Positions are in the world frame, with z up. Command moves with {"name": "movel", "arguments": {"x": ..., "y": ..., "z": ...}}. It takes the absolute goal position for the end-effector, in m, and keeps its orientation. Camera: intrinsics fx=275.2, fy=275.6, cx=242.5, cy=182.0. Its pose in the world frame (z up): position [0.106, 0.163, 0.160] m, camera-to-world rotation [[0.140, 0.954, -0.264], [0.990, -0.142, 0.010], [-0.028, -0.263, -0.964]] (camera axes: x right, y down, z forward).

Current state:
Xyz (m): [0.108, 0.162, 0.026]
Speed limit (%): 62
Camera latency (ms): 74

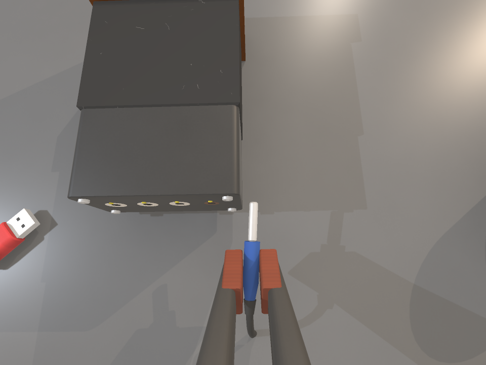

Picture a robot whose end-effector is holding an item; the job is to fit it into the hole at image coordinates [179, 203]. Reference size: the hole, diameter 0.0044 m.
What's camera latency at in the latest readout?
74 ms
